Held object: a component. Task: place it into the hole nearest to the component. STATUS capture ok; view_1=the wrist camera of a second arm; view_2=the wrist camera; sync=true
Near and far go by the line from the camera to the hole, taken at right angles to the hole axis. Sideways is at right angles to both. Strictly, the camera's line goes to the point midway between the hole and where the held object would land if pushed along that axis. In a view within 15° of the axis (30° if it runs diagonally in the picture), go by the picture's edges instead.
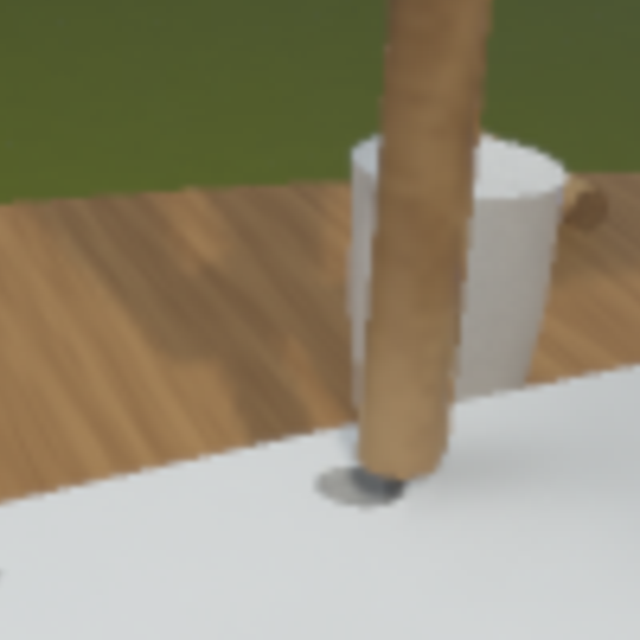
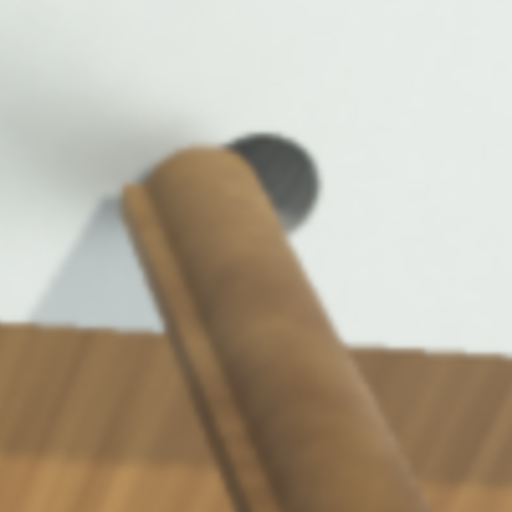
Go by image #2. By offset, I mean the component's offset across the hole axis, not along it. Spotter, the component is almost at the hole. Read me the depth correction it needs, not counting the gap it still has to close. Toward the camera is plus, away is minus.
-2.1 mm

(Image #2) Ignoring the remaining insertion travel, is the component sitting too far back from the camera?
No.

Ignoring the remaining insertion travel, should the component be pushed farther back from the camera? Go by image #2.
Yes.

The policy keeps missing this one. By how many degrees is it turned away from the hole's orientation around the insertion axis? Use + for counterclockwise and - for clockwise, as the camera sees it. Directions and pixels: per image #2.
4°

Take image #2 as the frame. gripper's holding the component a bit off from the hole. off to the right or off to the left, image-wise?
to the left
